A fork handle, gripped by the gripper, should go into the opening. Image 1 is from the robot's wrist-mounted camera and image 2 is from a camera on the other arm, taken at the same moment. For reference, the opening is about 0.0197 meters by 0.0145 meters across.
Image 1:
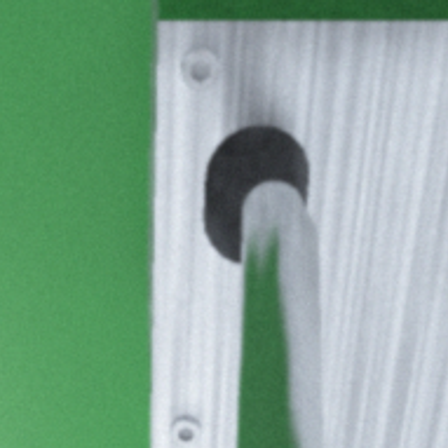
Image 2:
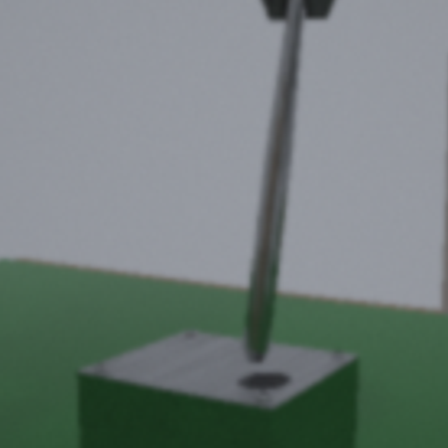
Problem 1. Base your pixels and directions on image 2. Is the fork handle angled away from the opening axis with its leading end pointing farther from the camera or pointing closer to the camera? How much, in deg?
closer, 3°
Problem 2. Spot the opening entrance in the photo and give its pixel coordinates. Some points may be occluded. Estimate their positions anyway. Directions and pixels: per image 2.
(264, 380)
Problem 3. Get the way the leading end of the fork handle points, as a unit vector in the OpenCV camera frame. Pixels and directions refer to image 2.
[-0.12, 0.99, 0.04]
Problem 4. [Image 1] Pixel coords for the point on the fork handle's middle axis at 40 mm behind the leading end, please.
(280, 394)
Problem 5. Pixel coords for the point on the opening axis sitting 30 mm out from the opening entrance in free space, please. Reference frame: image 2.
(266, 283)
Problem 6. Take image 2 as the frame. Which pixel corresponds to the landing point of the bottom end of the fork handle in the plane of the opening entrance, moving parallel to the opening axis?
(254, 380)
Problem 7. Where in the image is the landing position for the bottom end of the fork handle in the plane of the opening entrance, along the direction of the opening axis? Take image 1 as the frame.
(278, 188)
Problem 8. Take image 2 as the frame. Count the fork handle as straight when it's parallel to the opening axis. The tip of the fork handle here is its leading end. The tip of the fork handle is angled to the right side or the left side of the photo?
It is angled to the left side.
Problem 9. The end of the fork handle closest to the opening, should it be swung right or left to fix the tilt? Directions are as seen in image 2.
It should be swung right.
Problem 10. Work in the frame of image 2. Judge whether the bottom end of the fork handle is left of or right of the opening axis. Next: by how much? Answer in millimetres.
left, 3 mm
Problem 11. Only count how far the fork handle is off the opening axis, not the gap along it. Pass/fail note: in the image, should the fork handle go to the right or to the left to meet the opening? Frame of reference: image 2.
To the right
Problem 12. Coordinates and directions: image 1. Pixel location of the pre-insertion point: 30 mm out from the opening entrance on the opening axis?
(270, 308)
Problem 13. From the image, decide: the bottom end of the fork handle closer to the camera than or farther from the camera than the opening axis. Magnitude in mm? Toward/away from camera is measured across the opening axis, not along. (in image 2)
0 mm
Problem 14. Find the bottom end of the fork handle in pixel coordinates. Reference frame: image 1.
(281, 209)
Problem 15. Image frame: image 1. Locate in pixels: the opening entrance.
(255, 197)
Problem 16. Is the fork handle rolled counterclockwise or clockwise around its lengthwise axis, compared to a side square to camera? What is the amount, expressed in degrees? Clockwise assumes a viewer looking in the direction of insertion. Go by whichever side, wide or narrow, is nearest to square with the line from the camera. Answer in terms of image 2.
Unclear from this view: somewhere between 18° clockwise and 17° counterclockwise. I'd look again from closer, or from another side.
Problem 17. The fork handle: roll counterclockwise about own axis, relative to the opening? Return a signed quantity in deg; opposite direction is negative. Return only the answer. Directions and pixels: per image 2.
30
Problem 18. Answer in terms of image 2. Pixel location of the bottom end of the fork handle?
(254, 360)
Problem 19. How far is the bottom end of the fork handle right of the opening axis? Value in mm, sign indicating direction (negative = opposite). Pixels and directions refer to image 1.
3
